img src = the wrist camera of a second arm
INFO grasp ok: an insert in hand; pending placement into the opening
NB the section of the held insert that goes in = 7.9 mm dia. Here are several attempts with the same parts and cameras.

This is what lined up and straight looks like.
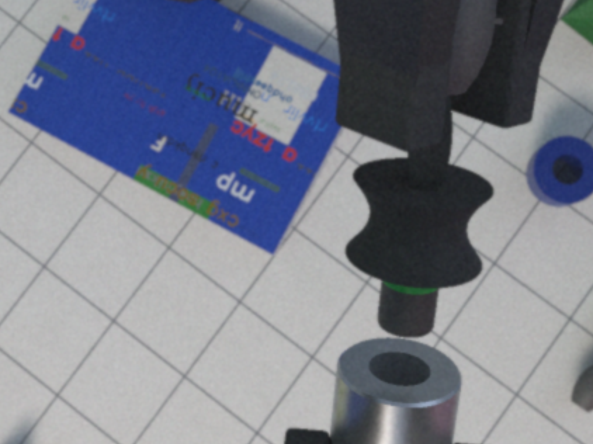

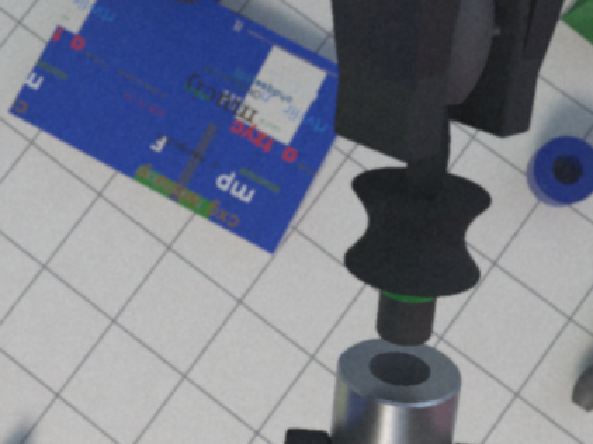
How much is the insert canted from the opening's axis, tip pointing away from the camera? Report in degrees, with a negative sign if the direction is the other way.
0

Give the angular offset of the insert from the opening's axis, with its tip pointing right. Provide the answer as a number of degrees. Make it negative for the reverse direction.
0
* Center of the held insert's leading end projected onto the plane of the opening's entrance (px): [399, 368]
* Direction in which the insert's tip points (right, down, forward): [-0.09, 0.95, 0.31]

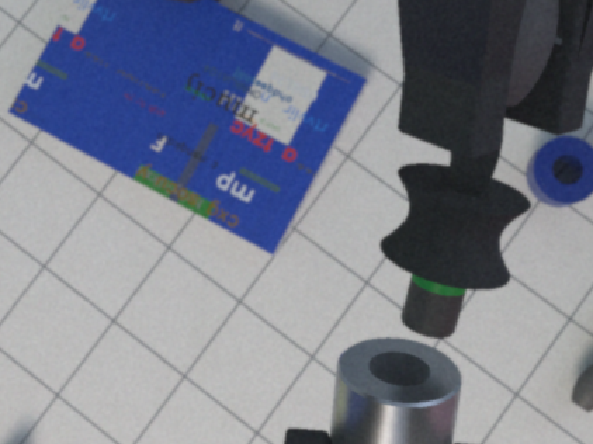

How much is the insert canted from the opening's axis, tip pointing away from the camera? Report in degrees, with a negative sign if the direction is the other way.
-4

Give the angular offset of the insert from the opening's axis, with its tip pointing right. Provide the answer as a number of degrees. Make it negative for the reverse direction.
-7
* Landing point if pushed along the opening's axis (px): [423, 357]
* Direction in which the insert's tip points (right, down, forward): [-0.22, 0.94, 0.26]

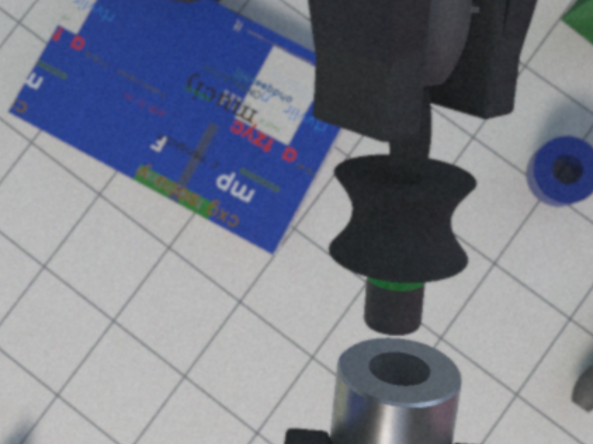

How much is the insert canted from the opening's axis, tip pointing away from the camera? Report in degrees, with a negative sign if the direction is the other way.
-1

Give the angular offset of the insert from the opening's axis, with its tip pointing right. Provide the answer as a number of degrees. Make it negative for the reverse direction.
2
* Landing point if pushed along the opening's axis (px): [386, 374]
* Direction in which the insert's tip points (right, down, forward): [-0.07, 0.96, 0.29]

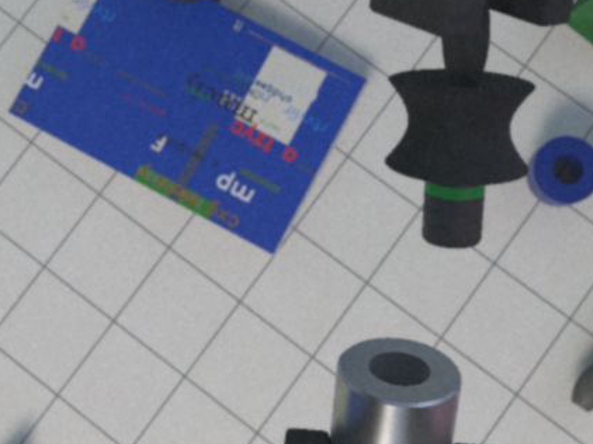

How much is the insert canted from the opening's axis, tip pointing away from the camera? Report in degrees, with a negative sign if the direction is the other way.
-3

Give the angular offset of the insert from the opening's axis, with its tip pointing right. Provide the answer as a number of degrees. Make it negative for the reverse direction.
4
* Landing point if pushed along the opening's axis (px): [432, 376]
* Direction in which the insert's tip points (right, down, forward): [-0.03, 0.97, 0.25]

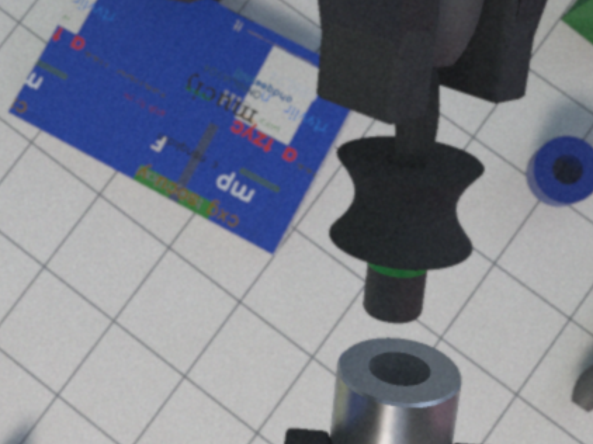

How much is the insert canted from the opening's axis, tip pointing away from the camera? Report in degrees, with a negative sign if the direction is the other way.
0

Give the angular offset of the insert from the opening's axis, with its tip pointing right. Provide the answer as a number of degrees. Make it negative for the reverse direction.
0
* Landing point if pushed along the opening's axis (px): [383, 384]
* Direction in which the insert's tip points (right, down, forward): [-0.09, 0.95, 0.31]
